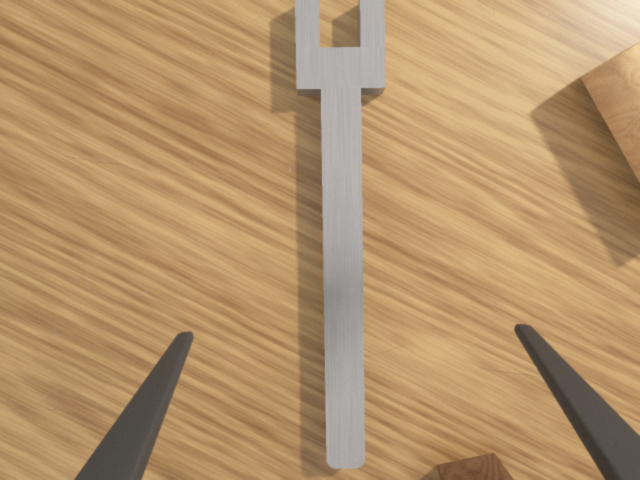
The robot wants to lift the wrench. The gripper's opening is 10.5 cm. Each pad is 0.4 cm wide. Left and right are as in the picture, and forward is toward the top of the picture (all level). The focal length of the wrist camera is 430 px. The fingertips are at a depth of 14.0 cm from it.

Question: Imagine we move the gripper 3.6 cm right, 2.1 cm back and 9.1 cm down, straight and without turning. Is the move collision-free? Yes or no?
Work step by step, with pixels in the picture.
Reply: Path of the gripper's tip: (353, 331) to (406, 326)
Height above the table: 12.5 cm to 3.5 cm
Nothing is in the way.
Answer: Yes

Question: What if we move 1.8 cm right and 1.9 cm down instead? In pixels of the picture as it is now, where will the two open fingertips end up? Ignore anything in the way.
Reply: (256, 321) and (540, 315)
